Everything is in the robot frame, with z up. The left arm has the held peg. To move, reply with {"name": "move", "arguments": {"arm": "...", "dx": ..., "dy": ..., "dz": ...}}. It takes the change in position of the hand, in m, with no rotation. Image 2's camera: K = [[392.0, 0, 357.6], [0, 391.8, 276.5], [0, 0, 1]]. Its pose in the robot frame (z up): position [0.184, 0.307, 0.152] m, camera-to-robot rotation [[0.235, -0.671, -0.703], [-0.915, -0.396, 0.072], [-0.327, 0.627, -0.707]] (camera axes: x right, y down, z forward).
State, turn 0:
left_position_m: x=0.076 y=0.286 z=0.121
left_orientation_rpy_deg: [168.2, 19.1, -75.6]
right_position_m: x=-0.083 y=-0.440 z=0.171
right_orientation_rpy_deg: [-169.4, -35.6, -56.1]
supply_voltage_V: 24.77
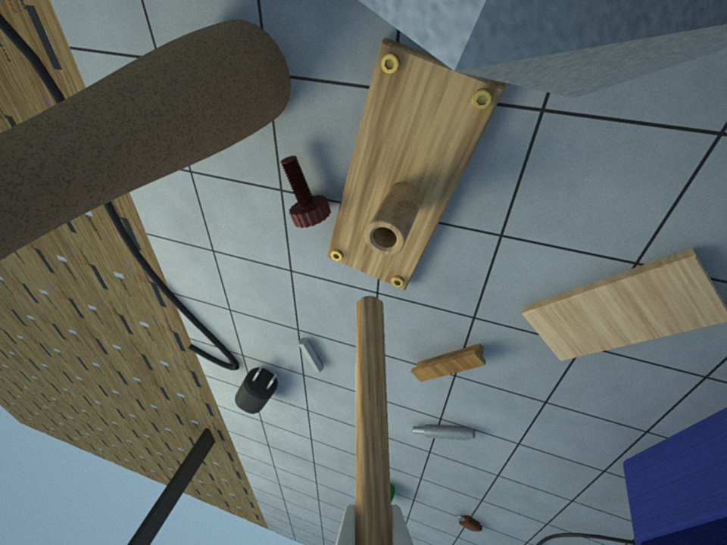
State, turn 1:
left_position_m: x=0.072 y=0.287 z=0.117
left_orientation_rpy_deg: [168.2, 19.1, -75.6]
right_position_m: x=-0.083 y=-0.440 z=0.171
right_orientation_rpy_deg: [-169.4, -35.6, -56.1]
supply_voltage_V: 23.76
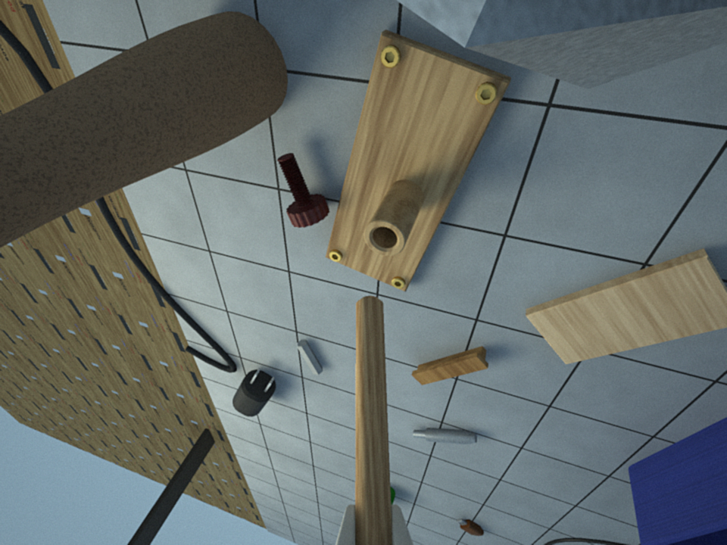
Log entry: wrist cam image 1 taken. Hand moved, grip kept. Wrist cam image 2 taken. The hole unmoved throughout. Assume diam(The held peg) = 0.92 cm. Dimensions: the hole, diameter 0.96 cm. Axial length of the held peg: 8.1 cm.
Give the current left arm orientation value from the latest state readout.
[168.2, 19.1, -75.6]
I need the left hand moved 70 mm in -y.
{"name": "move", "arguments": {"arm": "left", "dx": 0.000, "dy": -0.070, "dz": 0.000}}
